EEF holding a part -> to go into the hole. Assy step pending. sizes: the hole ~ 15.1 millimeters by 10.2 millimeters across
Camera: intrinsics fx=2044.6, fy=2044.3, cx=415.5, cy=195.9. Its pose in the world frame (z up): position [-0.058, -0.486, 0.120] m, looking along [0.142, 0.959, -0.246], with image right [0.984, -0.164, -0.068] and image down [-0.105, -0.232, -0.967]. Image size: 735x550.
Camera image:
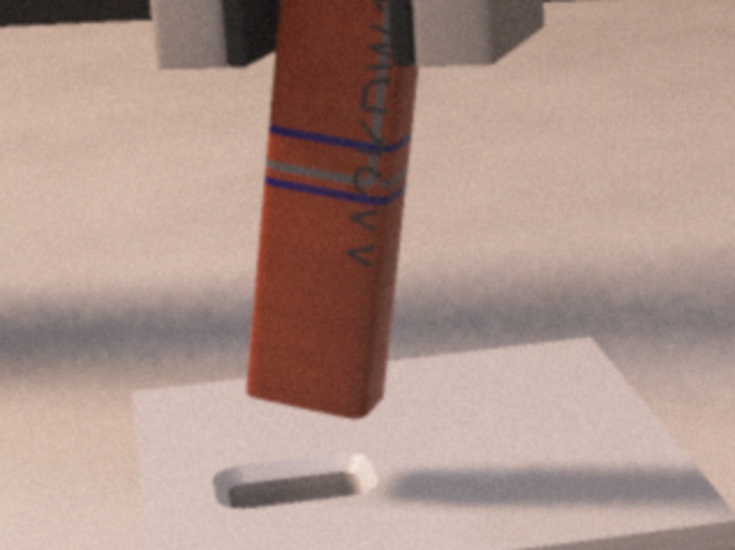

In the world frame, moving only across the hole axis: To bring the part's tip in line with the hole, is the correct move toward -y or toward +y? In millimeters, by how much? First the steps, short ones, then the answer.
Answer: Move to the right ≈ -3.1 mm, along [1.00, -0.08, 0.00]
Move away from the viewer ≈ 2.9 mm, along [0.08, 1.00, 0.00]
y: -3.1 × -0.08 + 2.9 × 1.0 = 3.1 mm
=> 3.1 mm +y

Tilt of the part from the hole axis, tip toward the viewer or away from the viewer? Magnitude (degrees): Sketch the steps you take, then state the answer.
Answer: If it were straight, the part would be seen about 70° from end-on
It's seen about 68° from end-on
Its top leans 70 - 68 = 2° toward the viewer, so its tip points away from the viewer
=> 2° away

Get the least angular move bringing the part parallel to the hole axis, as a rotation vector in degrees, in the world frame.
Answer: [-3, -9, 0]

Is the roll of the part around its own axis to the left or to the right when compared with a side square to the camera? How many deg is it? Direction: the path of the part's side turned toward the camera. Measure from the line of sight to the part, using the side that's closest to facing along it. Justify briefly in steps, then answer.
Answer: Across its tip, its midline runs from (255, 382) to (375, 408)
Square to the camera, that would run from (251, 389) to (378, 401)
So it's rolled about 18° to the left
=> 18° left

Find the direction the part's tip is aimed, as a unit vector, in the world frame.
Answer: [-0.16, 0.05, -0.98]

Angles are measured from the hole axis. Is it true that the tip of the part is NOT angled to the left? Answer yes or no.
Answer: no

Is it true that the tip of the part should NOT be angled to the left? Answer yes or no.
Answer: yes

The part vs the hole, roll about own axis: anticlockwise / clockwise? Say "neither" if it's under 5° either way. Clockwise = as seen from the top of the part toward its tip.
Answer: clockwise

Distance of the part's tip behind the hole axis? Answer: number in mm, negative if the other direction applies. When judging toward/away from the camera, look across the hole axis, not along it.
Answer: -2.9

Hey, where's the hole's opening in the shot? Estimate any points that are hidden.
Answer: (294, 480)

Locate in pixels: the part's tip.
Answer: (315, 395)

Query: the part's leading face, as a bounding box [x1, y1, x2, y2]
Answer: [240, 369, 387, 422]

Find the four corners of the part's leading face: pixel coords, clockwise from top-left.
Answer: (240, 395), (270, 369), (387, 394), (361, 422)

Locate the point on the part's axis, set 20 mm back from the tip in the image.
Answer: (331, 225)

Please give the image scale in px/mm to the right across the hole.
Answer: 8.7

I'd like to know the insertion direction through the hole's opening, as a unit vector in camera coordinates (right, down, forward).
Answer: [0.07, 0.97, 0.25]

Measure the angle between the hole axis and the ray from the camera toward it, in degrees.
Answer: 68

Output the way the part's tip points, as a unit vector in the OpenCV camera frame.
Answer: [-0.10, 0.96, 0.27]

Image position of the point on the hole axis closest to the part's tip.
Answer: (286, 389)

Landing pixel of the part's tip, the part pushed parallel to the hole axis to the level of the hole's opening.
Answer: (322, 487)
